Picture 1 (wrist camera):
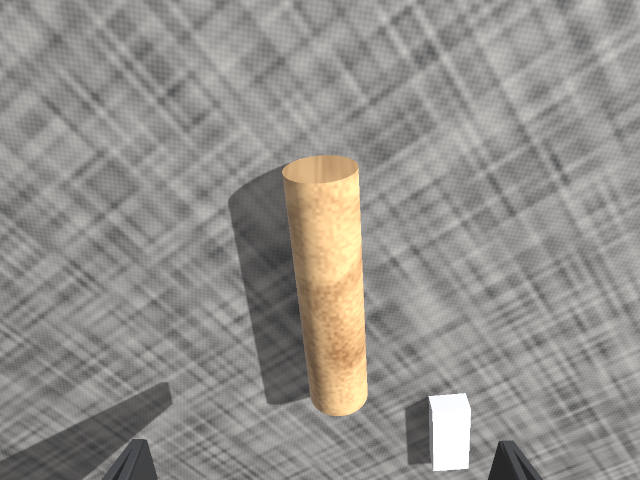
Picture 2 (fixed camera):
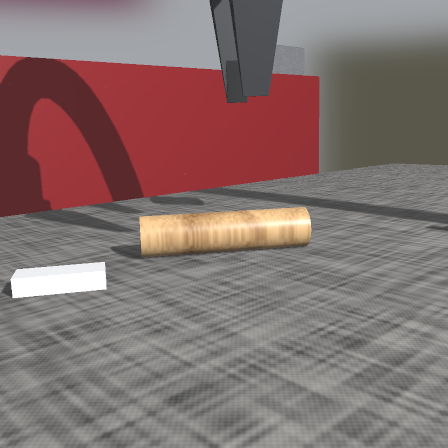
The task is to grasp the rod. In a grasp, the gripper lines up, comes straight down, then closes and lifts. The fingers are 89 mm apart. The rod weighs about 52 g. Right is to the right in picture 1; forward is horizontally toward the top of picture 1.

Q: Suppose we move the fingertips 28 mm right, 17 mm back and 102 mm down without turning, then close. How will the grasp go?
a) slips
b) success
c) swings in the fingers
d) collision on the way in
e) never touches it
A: b

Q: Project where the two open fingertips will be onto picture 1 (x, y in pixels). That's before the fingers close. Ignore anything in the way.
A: [287, 287] and [478, 287]

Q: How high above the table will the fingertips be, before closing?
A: 9 mm
